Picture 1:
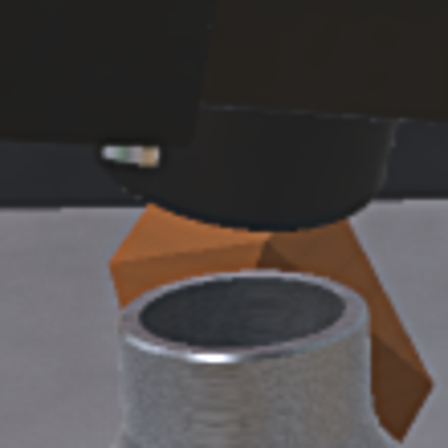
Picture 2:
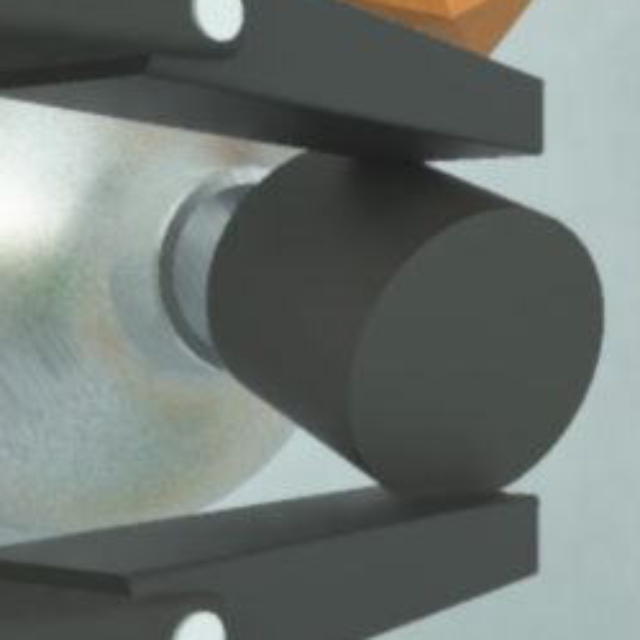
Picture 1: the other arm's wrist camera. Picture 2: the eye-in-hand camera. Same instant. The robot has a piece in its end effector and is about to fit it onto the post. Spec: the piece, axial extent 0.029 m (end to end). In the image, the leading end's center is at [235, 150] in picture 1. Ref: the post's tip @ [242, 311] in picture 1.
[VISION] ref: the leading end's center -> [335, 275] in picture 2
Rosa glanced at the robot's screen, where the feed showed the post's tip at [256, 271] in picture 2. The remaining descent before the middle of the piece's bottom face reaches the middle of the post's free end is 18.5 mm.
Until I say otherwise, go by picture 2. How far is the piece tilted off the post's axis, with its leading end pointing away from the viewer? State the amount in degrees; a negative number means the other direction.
1

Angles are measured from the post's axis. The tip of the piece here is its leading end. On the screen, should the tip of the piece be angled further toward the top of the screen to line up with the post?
No

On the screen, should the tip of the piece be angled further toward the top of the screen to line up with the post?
No

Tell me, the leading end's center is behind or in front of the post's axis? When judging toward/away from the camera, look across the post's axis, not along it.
In front

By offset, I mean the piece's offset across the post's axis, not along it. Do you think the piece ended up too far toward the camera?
Yes

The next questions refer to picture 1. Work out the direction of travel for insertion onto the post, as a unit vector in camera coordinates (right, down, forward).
[0.02, 0.98, 0.22]

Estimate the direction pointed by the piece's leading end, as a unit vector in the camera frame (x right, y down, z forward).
[-0.20, 0.88, 0.42]

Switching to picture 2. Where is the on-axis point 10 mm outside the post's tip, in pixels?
[300, 269]

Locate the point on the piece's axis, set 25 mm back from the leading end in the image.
[463, 347]

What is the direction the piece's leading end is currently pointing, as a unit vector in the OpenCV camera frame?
[-0.69, -0.27, 0.67]

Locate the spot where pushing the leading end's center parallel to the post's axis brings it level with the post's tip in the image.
[251, 278]

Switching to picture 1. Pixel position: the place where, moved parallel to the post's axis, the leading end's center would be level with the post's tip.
[243, 315]
